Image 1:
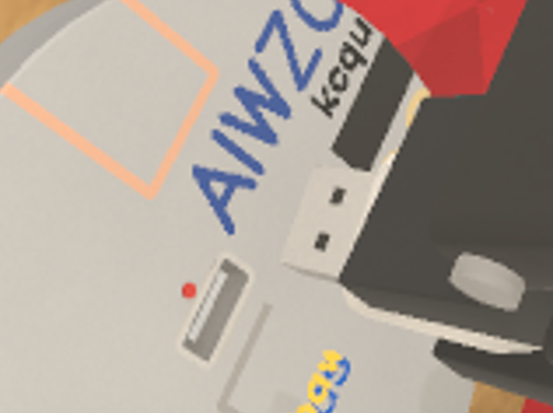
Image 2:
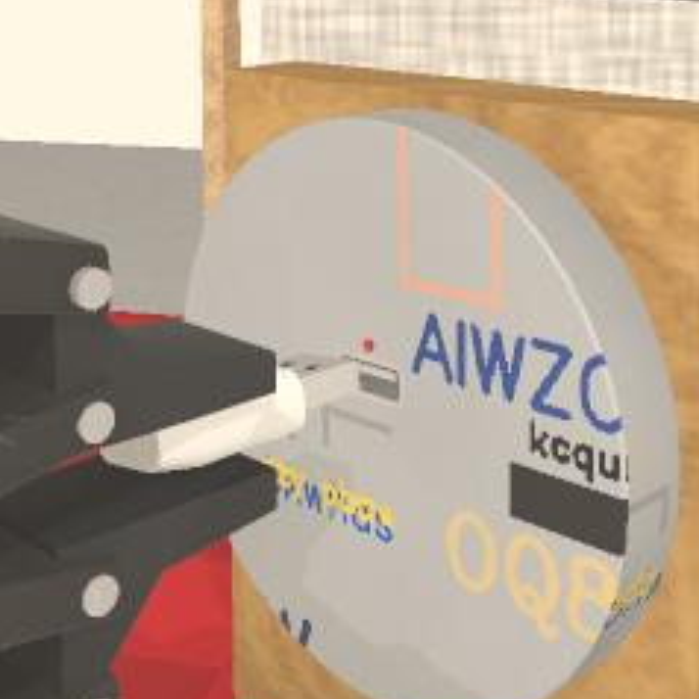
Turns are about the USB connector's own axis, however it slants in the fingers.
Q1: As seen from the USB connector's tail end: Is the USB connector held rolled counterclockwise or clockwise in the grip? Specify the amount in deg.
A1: 9° counterclockwise
